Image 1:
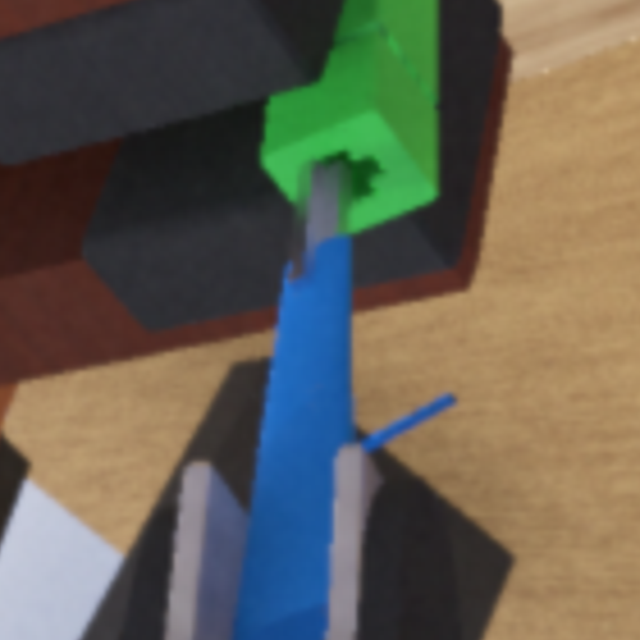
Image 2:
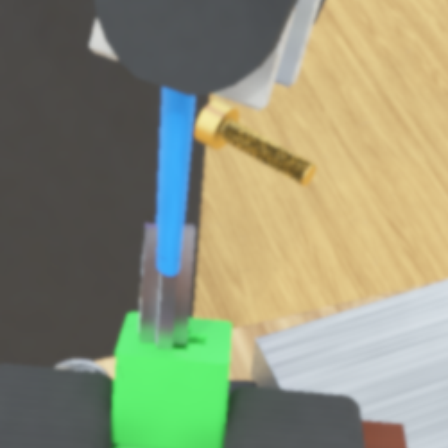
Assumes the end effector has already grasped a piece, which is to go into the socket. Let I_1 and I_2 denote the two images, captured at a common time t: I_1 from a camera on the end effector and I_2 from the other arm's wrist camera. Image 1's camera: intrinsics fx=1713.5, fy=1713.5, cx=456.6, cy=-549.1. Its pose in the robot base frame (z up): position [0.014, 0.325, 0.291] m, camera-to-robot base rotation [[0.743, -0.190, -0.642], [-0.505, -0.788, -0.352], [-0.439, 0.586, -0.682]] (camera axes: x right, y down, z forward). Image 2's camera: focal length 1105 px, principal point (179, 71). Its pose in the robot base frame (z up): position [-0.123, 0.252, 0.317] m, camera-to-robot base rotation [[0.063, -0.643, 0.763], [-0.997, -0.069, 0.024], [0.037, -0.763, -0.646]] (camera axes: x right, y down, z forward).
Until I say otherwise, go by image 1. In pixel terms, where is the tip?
(324, 177)
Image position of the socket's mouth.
(349, 178)
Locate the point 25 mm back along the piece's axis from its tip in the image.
(296, 563)
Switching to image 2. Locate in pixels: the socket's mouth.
(176, 336)
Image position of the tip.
(162, 340)
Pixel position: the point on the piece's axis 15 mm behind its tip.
(174, 150)
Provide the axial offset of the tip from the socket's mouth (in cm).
0.0 cm
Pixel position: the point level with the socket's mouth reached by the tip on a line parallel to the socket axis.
(162, 342)
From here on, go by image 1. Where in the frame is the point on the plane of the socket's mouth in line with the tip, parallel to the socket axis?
(324, 175)
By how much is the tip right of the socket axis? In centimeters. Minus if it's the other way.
-0.2
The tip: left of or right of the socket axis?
Left
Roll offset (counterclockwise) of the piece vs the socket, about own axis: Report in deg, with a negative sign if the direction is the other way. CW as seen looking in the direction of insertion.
9
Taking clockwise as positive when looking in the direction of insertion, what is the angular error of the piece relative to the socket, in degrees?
-9°
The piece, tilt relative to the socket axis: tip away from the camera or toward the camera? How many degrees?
0°
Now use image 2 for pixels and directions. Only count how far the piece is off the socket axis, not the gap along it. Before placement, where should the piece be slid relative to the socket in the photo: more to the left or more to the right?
It should be slid more to the right.
